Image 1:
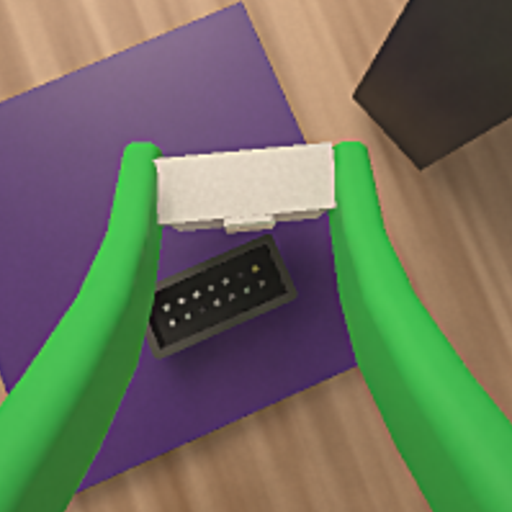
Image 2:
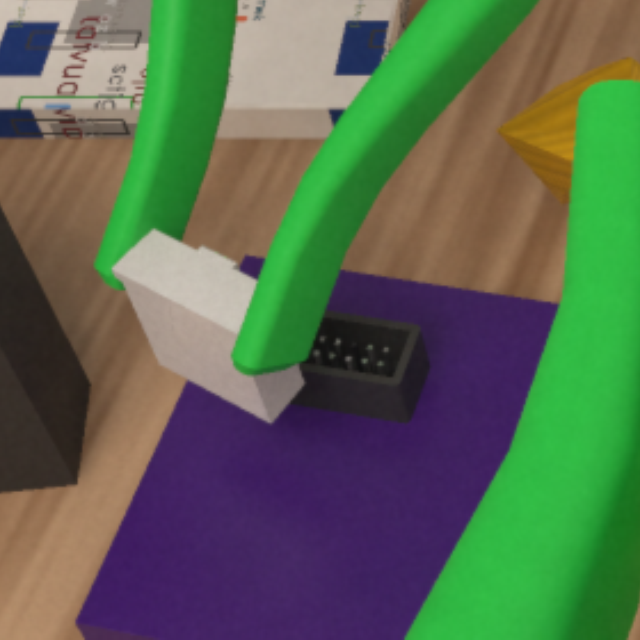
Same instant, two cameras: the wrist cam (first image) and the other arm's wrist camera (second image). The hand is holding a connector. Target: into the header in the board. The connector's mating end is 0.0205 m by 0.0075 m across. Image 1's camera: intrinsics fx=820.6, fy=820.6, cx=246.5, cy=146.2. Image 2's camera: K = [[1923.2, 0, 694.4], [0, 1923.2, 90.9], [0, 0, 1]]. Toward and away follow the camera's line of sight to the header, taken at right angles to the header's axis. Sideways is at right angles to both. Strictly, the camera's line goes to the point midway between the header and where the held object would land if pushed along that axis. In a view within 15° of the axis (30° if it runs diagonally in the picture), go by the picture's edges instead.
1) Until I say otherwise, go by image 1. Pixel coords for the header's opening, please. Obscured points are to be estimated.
(213, 295)

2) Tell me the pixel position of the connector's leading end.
(246, 199)

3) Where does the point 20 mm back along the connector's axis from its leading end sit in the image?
(245, 185)

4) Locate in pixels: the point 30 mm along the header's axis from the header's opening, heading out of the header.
(203, 302)

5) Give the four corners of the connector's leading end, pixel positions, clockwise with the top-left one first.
(175, 181), (311, 168), (316, 218), (179, 231)

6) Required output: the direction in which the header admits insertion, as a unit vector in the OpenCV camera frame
[0.00, 0.15, 0.99]

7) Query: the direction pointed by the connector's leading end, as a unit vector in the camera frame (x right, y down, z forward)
[0.00, 0.15, 0.99]

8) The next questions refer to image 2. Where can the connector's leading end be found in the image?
(232, 375)

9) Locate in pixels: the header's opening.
(333, 342)

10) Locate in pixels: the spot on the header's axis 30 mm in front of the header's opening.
(291, 216)

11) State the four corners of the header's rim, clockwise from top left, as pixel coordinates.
(275, 309), (410, 331), (393, 377), (255, 355)

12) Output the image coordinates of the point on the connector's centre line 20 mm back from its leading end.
(198, 292)

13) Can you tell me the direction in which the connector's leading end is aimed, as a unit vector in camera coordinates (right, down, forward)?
[0.05, 0.67, 0.74]

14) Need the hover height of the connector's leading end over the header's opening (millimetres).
5.2 mm

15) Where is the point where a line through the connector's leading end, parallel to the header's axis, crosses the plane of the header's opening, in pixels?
(240, 395)

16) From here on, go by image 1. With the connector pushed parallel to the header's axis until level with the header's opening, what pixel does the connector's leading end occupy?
(246, 202)

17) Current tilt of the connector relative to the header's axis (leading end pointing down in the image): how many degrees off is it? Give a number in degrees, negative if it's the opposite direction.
0.0

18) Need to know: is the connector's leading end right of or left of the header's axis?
Right

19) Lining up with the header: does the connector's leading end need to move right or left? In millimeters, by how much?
Left, 5.0 mm

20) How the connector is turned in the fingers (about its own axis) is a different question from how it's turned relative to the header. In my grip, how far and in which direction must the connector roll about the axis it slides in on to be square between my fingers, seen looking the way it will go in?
5.1° clockwise

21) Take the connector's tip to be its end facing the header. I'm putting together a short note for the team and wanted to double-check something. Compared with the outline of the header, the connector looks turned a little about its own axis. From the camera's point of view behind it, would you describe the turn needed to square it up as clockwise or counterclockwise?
Counterclockwise

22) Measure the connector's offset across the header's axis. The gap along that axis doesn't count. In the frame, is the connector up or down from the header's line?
It's up from the line in the frame.

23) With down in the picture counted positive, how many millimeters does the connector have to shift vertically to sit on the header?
14.3 mm
